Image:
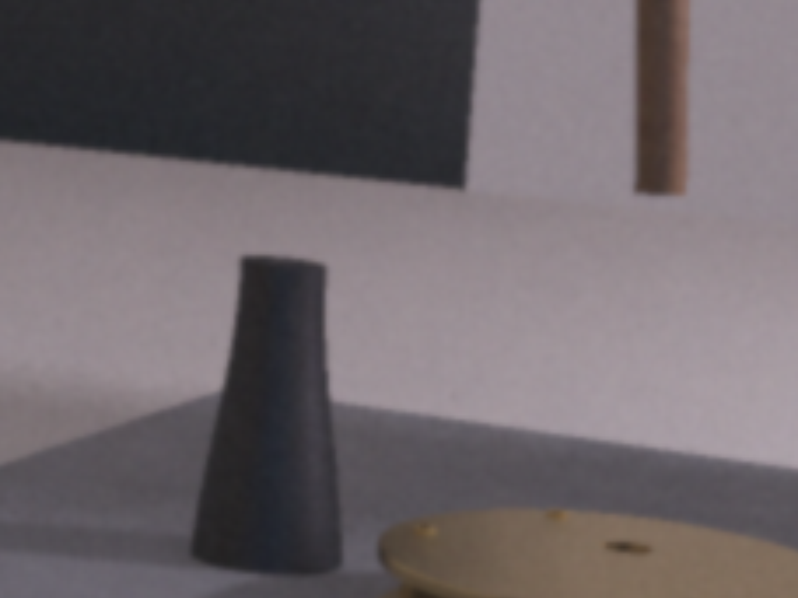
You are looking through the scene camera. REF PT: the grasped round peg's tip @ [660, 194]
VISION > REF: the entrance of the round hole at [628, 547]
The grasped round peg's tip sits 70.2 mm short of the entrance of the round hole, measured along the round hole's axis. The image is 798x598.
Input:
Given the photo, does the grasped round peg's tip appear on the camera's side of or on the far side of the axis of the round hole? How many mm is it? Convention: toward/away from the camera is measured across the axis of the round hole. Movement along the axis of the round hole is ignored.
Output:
Hard to tell from this view: somewhere between 10.0 mm to the camera's side and 4.0 mm to the far side. I'd look again from closer, or from another side.
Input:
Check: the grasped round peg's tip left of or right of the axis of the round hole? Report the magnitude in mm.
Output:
Left, 0.5 mm
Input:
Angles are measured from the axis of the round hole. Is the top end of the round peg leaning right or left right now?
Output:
Left
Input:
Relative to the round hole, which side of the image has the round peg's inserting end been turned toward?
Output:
Right
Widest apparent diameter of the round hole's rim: 51 px
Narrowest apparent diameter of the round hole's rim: 11 px
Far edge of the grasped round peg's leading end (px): [660, 192]
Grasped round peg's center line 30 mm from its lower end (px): [662, 32]
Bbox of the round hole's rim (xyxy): [602, 541, 653, 553]
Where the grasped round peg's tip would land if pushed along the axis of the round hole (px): [625, 548]
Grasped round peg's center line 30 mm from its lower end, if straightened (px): [676, 33]
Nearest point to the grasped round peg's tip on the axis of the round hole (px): [663, 194]
